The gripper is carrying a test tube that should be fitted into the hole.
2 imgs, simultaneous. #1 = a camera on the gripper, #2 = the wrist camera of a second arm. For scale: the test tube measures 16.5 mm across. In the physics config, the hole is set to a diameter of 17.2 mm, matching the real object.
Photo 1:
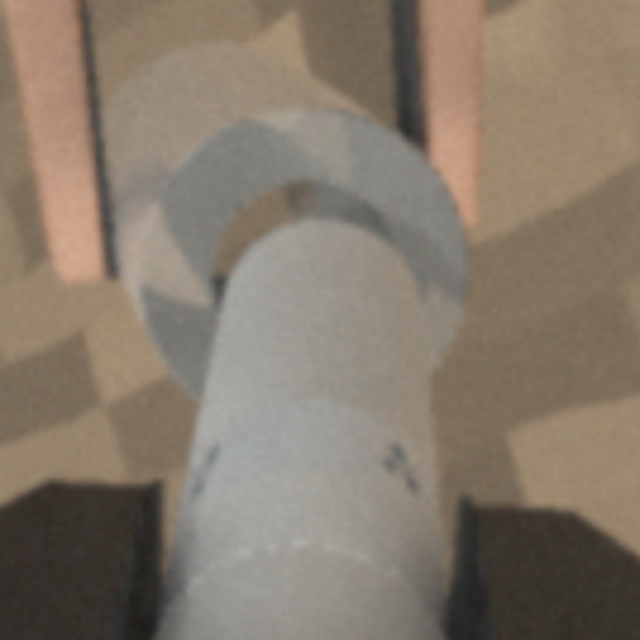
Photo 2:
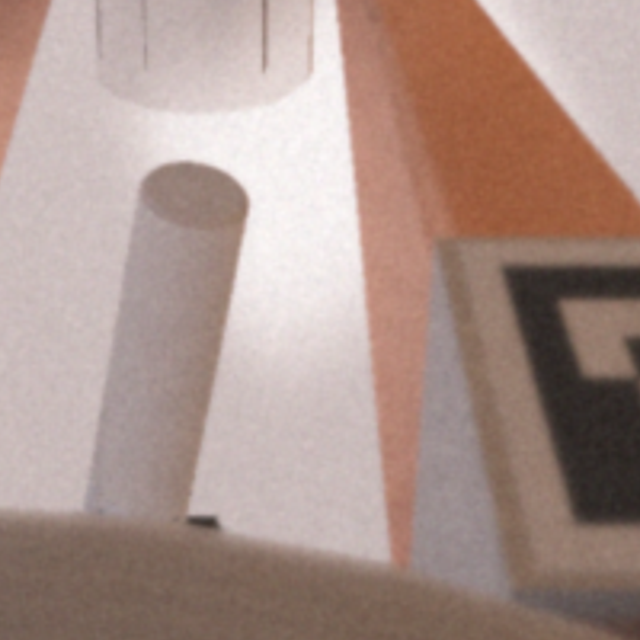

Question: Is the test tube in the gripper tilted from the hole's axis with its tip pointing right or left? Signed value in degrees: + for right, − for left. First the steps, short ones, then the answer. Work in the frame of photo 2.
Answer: Tip at [196, 189]
50 mm back along its center line: [144, 461]
If it were straight, that would be at [201, 478]
The difference has a component of 56.8 px left
At about 6.4 px/mm, that's 56.8 / 6.4 = 8.9 mm
Its rear end leans asin(8.9 / 50) = 10° that way, so its tip points right
Final answer: +10
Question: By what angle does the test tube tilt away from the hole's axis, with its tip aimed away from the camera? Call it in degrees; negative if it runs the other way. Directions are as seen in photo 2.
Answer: -4
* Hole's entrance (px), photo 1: [306, 274]
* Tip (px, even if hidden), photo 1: [322, 314]
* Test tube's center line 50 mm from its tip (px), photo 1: [310, 516]
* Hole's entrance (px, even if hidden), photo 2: [205, 67]
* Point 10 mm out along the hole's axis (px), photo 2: [206, 132]
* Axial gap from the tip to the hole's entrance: 18.8 mm
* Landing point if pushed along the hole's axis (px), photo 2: [194, 68]
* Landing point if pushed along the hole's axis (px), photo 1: [288, 273]
